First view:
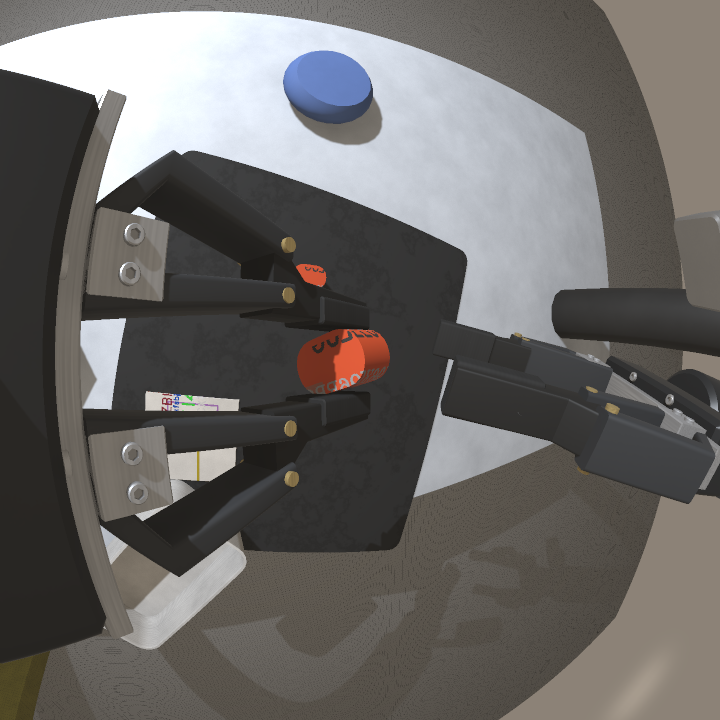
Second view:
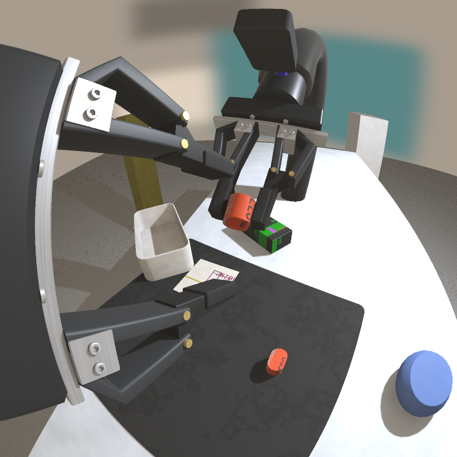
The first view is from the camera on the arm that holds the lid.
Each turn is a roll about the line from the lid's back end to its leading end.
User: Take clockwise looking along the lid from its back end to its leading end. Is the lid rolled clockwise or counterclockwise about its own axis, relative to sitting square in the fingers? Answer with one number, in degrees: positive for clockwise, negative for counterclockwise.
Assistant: -17
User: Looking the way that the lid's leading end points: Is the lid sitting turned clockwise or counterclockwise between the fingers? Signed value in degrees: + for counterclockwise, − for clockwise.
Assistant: +17
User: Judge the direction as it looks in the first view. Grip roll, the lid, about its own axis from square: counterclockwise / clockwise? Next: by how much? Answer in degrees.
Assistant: 17 deg counterclockwise
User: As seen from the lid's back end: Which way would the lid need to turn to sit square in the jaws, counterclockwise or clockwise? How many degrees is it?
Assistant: 17 deg clockwise
